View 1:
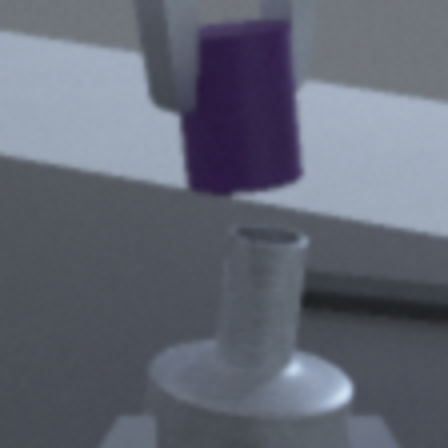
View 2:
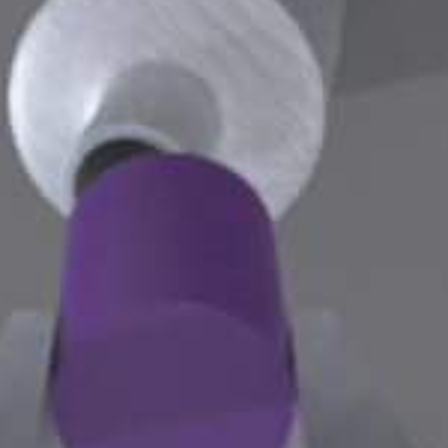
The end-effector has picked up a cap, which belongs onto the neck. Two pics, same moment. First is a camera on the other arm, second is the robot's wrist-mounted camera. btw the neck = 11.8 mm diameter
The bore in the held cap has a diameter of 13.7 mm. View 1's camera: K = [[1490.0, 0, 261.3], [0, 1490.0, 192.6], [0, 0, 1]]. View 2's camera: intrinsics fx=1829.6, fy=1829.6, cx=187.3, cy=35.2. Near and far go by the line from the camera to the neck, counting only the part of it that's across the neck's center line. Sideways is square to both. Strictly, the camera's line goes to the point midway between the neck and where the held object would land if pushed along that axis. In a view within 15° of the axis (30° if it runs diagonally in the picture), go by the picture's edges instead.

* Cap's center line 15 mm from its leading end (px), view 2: (172, 347)
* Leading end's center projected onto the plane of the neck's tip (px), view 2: (182, 207)
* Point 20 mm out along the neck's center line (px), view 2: (86, 285)
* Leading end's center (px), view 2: (169, 243)
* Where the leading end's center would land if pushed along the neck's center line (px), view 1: (239, 235)
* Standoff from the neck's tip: 8 mm
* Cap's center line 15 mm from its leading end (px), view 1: (235, 79)
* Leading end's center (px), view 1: (245, 181)
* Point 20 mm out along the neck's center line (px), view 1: (283, 101)

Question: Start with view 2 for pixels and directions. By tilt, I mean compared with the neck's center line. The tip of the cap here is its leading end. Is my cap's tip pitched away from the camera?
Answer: No.

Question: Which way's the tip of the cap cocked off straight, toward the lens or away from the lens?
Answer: Toward
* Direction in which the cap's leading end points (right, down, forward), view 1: [0.09, 0.97, 0.22]
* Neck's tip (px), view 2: (128, 191)
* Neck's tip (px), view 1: (268, 234)

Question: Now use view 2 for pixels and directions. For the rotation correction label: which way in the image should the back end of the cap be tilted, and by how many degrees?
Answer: Left, 11°

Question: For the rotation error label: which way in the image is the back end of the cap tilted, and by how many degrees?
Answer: Right, 11°
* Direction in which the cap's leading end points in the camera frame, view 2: [-0.02, -0.41, 0.91]
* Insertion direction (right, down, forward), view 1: [-0.11, 0.97, 0.23]
